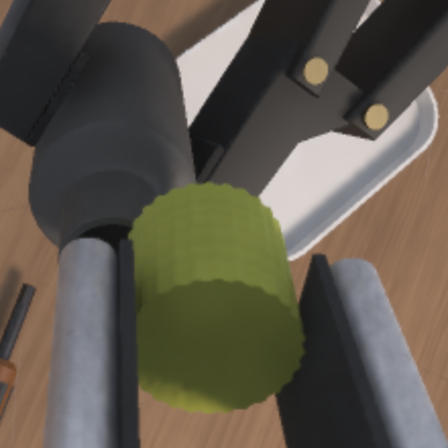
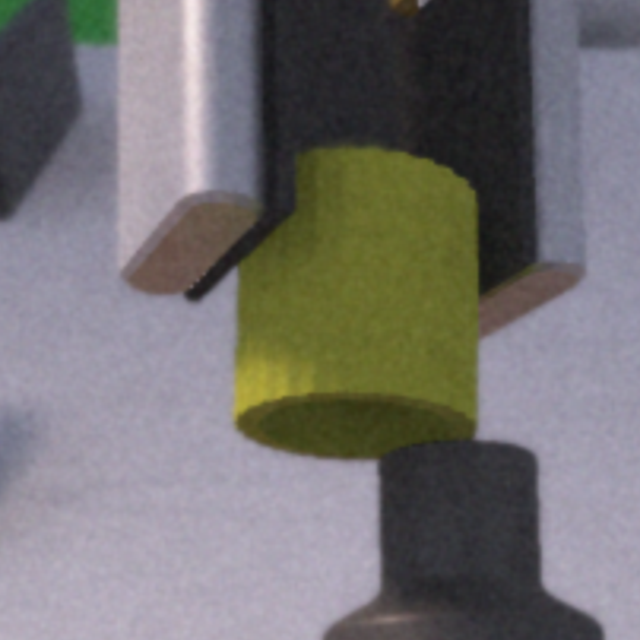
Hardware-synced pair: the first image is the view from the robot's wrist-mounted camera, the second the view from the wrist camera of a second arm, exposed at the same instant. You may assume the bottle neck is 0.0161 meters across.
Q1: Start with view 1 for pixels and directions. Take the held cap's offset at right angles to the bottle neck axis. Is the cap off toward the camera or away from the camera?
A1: toward the camera

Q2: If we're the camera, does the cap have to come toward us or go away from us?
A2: away from us

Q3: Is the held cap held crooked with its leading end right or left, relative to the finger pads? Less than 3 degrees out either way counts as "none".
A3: none

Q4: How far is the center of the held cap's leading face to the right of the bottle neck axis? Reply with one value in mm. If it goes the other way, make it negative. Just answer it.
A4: +14

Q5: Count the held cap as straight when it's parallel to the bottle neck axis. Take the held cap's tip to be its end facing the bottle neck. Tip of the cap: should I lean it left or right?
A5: Left.

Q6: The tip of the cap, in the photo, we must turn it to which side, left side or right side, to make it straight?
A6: left
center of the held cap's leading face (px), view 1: (204, 249)
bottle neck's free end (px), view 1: (112, 261)
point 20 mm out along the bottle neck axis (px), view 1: (111, 353)
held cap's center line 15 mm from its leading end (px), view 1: (210, 315)
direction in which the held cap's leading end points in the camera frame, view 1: [0.05, -0.60, 0.80]
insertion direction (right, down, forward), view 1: [0.01, -0.60, 0.80]
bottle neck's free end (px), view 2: (457, 459)
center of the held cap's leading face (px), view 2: (356, 429)
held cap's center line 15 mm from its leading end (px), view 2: (358, 274)
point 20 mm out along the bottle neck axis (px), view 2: (452, 266)
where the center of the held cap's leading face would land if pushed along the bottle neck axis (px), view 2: (356, 436)
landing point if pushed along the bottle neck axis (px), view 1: (204, 246)

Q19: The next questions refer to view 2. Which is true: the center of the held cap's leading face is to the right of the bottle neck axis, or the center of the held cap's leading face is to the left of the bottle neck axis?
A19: left

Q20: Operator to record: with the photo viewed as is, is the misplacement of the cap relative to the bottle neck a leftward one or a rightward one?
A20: Leftward
